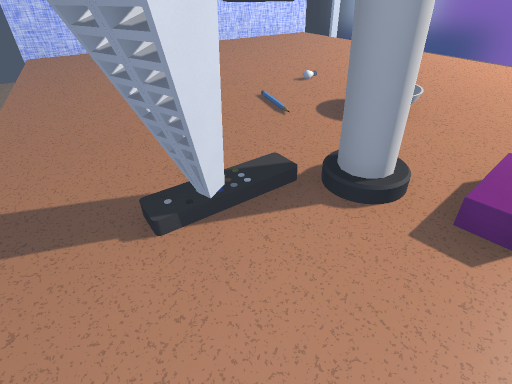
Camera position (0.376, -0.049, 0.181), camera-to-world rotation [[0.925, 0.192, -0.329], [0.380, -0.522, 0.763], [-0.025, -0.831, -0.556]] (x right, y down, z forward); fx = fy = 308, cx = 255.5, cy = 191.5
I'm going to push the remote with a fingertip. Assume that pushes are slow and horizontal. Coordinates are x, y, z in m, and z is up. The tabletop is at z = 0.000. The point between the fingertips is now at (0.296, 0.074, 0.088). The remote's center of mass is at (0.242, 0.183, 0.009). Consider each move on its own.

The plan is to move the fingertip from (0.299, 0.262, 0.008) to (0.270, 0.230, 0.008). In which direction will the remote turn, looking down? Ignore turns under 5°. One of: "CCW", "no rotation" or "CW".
no rotation

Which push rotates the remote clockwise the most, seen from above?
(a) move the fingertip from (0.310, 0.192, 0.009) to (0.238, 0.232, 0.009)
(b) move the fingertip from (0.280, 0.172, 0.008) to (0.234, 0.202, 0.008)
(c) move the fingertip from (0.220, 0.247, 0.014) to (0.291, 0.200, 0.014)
(c)

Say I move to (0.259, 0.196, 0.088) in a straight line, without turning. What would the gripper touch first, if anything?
Nothing

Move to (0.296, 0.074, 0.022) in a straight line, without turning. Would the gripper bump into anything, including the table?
No

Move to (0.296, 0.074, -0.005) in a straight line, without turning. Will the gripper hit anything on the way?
Yes.

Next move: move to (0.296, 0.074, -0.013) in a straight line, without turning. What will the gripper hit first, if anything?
The table
